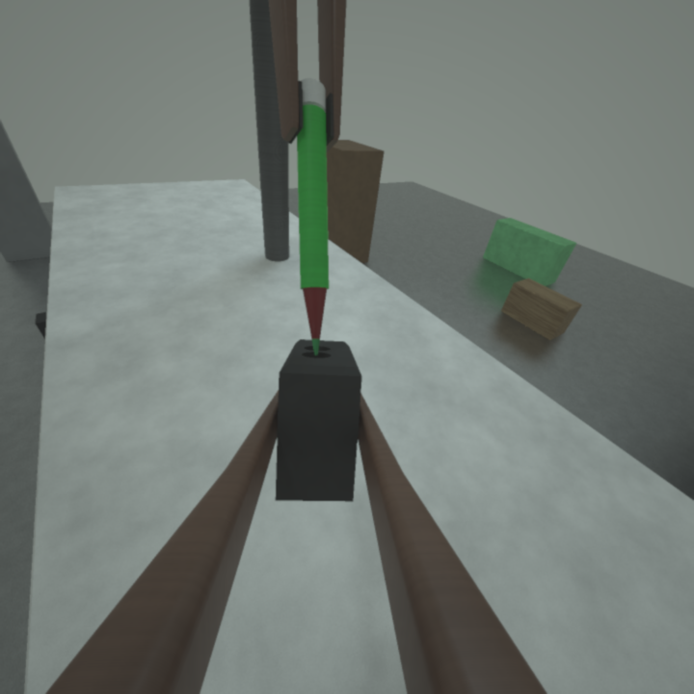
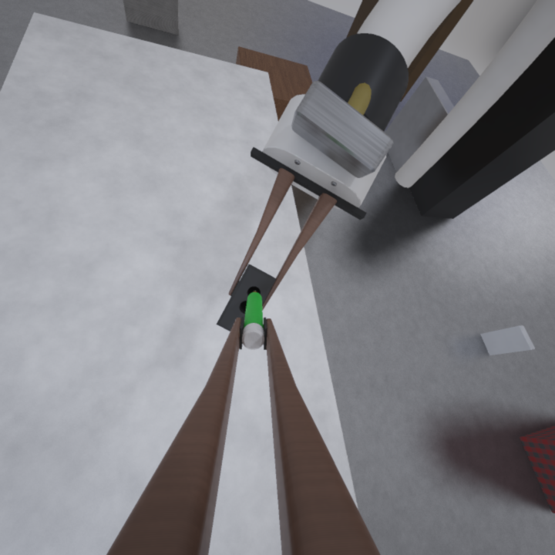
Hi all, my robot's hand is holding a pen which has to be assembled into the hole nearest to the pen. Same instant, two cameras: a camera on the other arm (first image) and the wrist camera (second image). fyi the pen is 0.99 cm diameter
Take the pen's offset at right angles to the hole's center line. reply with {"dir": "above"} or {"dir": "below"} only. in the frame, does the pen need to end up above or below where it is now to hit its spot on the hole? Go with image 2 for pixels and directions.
{"dir": "below"}
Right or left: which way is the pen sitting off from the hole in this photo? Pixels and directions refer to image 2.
right
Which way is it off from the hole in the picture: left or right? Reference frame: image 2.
Right
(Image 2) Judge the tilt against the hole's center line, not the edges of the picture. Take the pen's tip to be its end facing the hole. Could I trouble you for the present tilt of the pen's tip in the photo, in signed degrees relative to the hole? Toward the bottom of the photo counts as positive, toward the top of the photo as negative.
-8°
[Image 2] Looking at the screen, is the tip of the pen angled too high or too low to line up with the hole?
Too high
